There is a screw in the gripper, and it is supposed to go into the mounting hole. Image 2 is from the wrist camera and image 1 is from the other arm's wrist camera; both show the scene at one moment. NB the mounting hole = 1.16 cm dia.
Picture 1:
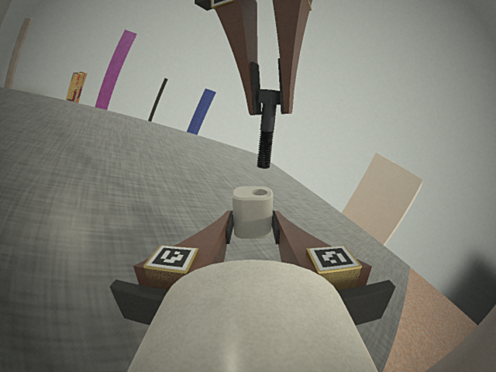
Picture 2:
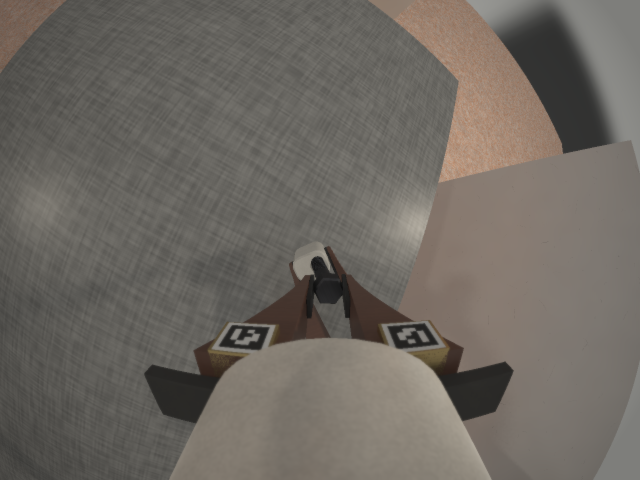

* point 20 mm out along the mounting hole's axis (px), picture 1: (259, 165)
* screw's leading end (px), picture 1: (263, 166)
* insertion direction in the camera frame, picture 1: [0.00, 0.94, 0.35]
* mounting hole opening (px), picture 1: (259, 192)
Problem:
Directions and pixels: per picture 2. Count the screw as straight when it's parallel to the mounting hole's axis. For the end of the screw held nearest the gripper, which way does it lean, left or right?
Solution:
right
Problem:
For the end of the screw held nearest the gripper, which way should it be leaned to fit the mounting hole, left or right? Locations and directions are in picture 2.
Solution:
left
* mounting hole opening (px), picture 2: (317, 265)
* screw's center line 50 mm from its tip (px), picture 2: (328, 288)
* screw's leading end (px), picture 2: (317, 262)
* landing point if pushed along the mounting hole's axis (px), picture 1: (262, 188)
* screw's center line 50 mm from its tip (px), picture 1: (270, 97)
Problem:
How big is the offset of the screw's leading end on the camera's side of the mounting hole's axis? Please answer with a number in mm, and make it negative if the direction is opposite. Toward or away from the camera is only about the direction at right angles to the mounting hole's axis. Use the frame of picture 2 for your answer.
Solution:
+8
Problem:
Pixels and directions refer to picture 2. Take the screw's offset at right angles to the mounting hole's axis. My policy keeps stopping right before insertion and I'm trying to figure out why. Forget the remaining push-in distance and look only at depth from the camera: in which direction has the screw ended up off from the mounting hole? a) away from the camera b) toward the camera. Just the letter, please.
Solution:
b
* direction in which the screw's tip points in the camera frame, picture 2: [-0.16, -0.20, 0.97]
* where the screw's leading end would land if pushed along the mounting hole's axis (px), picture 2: (316, 256)
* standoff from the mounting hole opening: 17 mm
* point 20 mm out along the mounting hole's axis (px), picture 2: (318, 273)
